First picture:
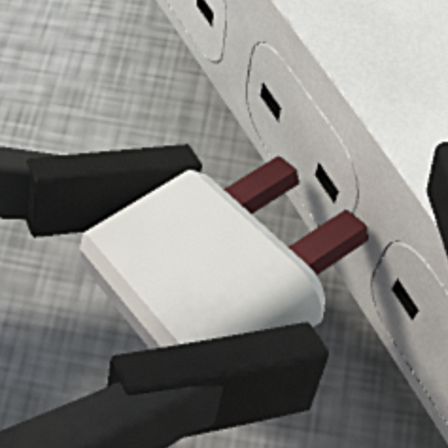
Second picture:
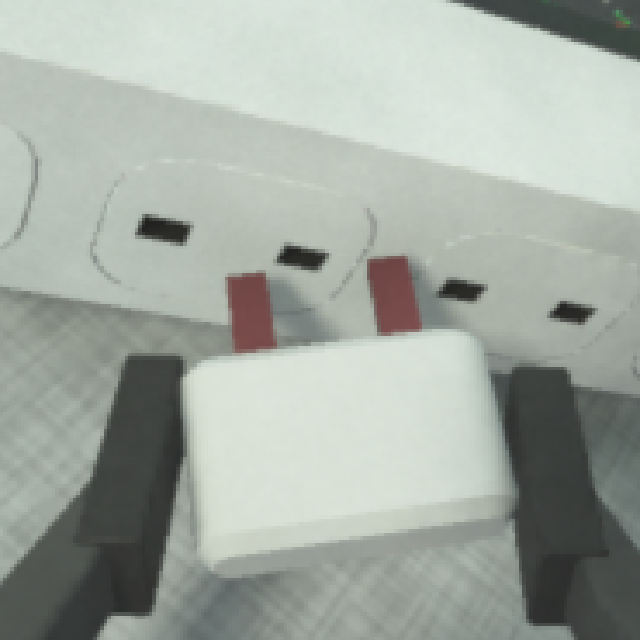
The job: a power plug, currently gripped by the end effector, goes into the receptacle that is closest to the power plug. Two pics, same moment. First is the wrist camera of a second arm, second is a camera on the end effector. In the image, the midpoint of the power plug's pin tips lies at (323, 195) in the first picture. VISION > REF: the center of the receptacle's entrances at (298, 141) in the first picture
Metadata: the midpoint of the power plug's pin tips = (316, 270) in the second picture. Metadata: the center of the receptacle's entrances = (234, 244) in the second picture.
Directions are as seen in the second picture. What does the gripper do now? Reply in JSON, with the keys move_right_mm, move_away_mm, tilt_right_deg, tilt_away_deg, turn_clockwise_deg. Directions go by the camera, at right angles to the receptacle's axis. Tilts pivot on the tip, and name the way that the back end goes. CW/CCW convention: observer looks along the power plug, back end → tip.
{"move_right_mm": -12.4, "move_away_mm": -4.4, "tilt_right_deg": -5, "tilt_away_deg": -5, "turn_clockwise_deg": 23}
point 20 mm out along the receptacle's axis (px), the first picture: (212, 179)
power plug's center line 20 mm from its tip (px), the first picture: (241, 247)
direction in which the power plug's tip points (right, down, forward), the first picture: [0.83, -0.50, 0.25]
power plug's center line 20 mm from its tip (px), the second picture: (335, 383)
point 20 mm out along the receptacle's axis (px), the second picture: (237, 353)
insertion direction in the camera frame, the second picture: [-0.09, -0.82, 0.56]
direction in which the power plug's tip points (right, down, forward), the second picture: [-0.17, -0.86, 0.48]
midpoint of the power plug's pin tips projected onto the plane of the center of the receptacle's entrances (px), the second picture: (315, 259)
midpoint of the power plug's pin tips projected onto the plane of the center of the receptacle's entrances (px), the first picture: (332, 190)
